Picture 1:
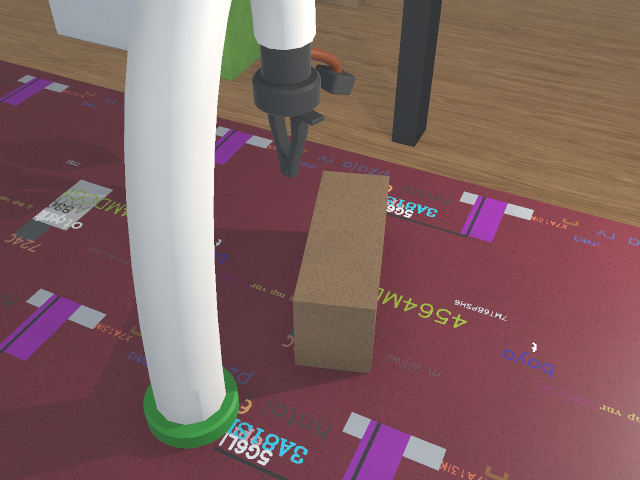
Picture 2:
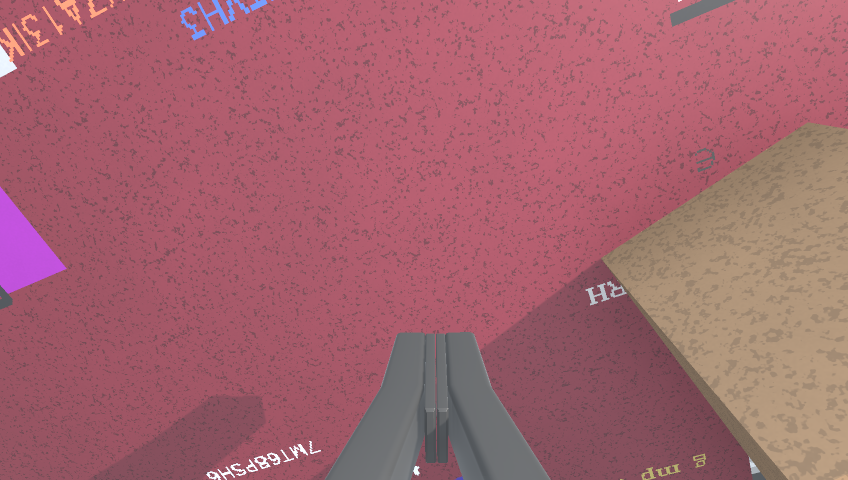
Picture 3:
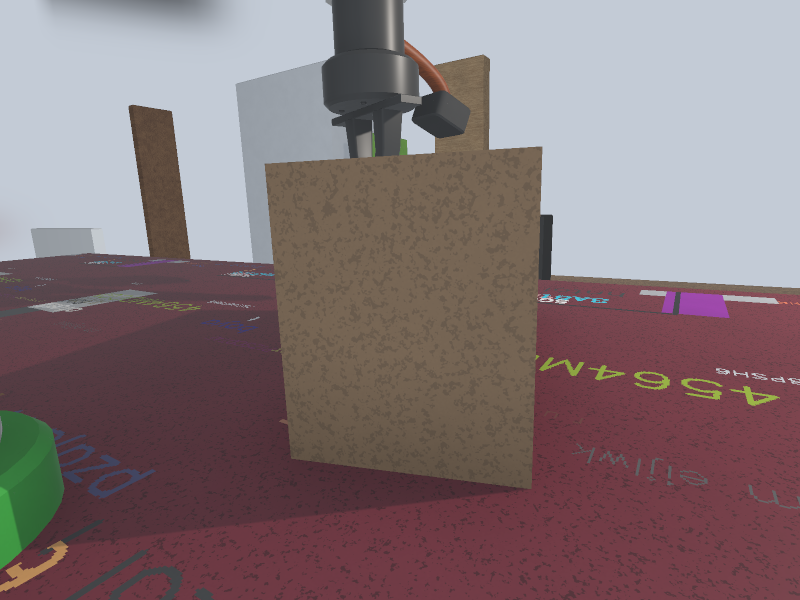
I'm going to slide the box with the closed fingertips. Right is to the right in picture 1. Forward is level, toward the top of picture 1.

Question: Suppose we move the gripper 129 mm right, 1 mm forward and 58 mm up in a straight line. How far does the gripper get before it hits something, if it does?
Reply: All the way
